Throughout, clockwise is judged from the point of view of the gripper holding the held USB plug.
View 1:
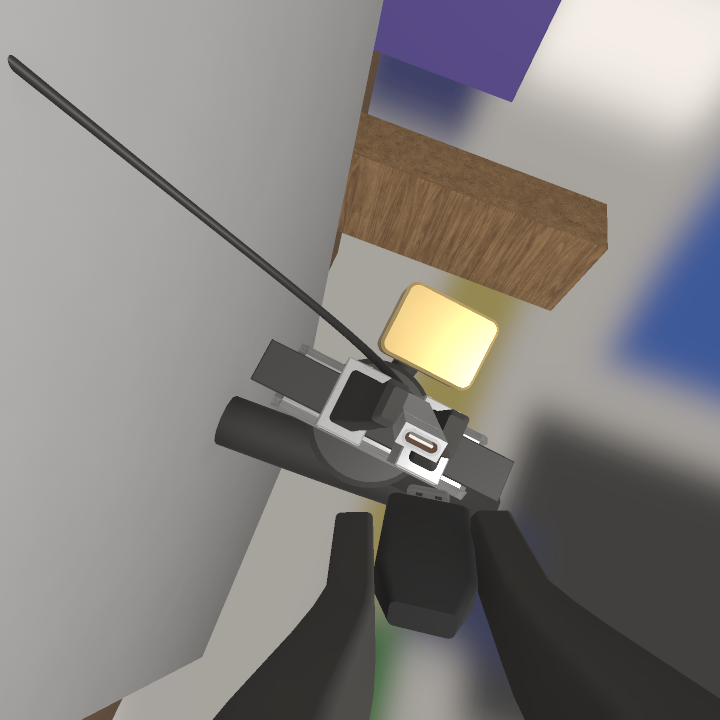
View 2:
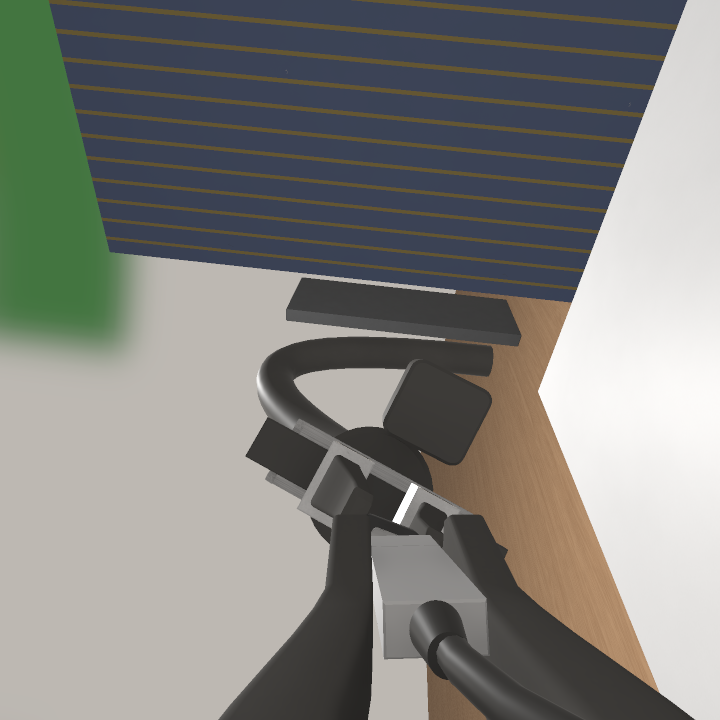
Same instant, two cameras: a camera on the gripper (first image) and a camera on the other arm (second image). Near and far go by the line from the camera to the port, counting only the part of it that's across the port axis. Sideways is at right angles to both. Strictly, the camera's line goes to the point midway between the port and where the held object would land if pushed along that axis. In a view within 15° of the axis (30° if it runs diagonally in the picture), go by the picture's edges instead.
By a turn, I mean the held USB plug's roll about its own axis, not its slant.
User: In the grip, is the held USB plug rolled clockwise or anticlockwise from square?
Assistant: clockwise
